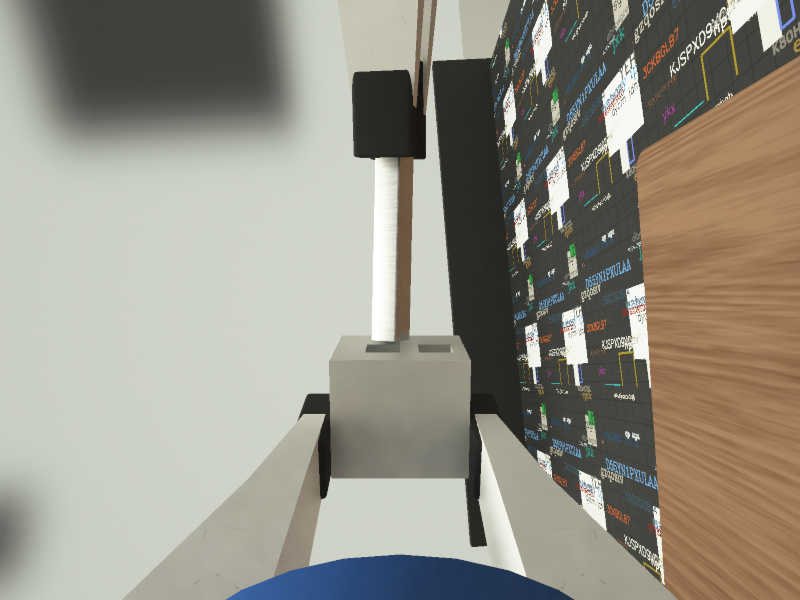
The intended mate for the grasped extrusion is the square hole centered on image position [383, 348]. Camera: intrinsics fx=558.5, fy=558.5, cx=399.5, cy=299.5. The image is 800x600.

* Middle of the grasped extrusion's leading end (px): [390, 339]
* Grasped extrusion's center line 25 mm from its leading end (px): [392, 267]
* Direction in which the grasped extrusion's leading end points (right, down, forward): [-0.02, 1.00, 0.01]
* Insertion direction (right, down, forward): [0.00, 0.99, 0.15]
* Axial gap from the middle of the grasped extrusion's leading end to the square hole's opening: 1.5 mm
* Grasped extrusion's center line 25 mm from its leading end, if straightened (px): [390, 268]
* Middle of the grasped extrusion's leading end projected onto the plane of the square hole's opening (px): [390, 343]
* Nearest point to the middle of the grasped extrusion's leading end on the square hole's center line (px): [383, 344]

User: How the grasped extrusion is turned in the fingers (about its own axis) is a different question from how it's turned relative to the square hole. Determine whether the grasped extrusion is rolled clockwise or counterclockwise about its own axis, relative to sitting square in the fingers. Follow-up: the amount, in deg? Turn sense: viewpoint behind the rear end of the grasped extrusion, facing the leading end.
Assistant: 21 degrees clockwise

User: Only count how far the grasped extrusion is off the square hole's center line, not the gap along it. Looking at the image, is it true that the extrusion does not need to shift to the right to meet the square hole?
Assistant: Yes

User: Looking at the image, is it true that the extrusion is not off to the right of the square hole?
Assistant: No

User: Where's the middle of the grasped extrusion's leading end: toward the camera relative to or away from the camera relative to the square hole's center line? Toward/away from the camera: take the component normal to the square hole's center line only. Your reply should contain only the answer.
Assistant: Away

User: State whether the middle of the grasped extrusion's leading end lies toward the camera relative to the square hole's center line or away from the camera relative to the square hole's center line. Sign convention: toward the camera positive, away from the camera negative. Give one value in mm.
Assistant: -6.2

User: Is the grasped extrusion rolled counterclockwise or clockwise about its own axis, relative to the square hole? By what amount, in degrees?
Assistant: 31 degrees clockwise

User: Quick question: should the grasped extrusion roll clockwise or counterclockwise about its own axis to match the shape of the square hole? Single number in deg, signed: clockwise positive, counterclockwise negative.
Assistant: -31

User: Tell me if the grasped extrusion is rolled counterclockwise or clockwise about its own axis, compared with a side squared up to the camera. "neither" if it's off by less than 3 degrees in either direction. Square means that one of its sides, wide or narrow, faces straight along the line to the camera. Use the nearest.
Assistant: Clockwise

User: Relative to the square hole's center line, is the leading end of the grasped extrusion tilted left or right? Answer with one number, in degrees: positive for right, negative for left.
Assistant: -1

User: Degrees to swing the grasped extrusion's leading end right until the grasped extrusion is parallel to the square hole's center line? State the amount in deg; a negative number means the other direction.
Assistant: 1

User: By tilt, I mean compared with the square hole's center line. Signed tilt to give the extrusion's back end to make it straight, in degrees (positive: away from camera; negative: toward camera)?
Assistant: -8°
